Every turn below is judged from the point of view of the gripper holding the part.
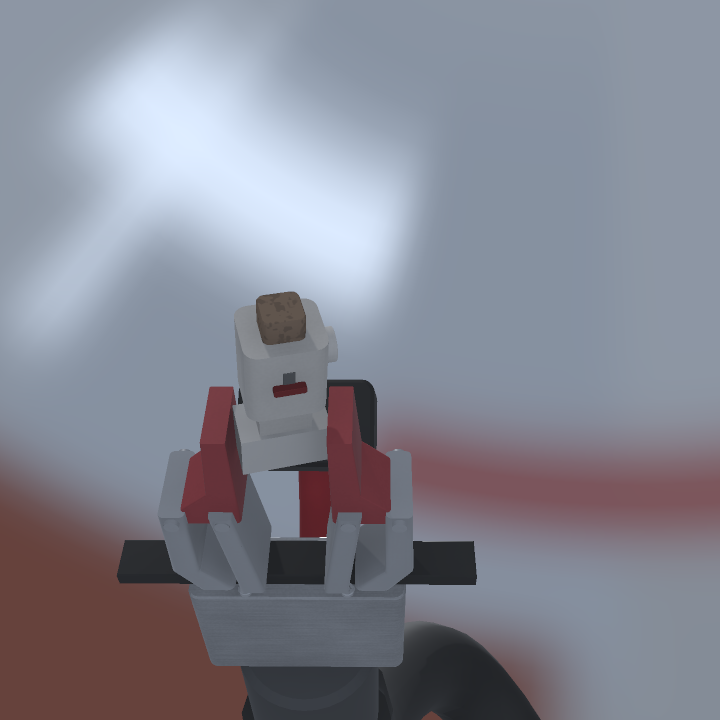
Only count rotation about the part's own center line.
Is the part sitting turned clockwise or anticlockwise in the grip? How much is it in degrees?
16° clockwise
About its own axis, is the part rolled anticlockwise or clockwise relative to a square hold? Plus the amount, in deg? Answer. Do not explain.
16° clockwise
